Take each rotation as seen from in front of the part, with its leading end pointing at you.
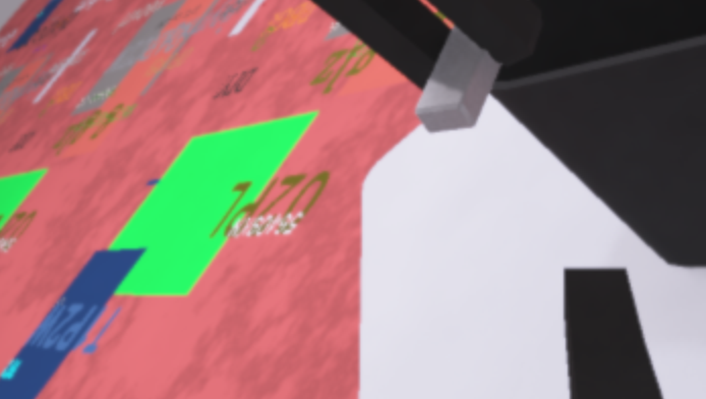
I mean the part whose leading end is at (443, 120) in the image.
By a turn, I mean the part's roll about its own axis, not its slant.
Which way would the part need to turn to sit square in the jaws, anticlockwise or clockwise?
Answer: anticlockwise

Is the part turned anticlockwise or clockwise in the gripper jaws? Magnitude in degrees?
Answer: 18° clockwise
